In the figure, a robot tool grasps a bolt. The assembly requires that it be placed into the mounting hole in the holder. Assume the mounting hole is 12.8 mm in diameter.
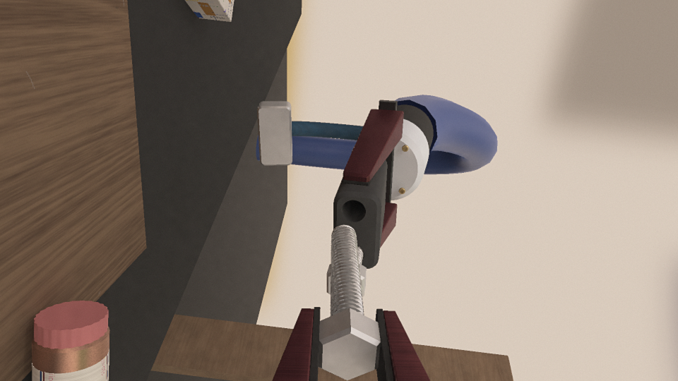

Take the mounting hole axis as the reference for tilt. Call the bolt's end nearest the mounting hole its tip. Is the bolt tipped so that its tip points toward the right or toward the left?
Its tip points toward the left.
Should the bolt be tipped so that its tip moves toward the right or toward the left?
Its tip should move toward the right.
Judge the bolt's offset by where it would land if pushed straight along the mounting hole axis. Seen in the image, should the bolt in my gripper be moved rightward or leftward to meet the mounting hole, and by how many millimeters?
Rightward, 1.5 mm
